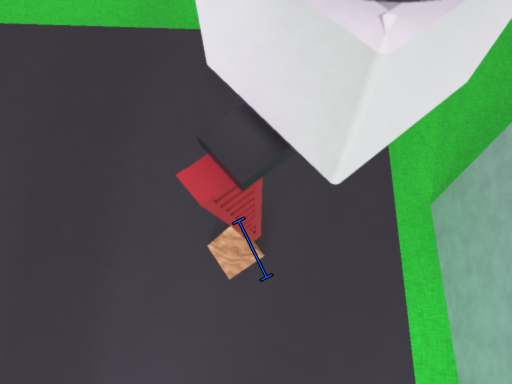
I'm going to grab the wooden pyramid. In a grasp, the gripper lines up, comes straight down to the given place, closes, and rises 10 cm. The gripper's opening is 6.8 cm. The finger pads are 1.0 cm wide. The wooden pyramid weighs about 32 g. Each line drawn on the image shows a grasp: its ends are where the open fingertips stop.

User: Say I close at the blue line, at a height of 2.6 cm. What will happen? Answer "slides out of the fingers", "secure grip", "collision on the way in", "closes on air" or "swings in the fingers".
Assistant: secure grip
